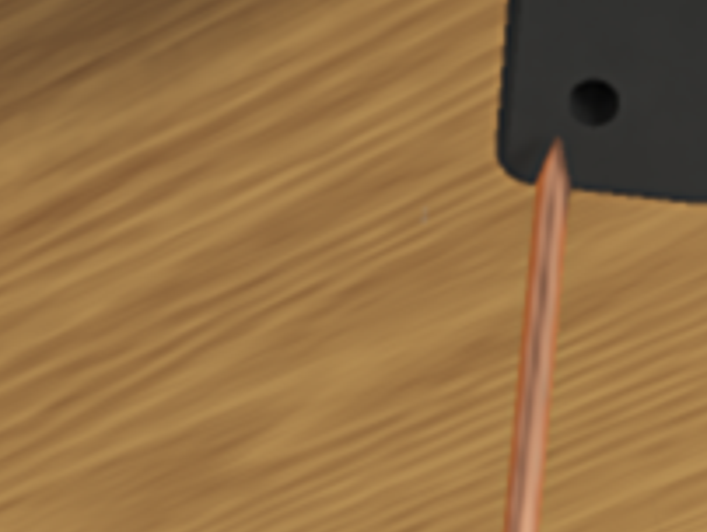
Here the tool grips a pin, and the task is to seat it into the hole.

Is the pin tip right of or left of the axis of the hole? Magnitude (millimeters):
Left, 2.5 mm
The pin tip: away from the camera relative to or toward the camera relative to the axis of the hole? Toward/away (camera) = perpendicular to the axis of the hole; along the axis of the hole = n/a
Away
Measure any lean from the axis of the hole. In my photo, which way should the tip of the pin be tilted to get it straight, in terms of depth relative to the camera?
Away from the camera
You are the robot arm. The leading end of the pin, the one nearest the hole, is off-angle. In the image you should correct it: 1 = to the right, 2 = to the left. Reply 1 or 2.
2
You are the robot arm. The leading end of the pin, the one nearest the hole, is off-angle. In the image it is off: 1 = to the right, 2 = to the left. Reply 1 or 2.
1
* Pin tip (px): (557, 138)
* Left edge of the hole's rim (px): (567, 101)
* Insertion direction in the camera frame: [0.02, -0.72, 0.69]
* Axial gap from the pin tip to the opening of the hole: 0.9 mm
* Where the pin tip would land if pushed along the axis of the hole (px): (558, 131)
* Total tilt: 34.7°
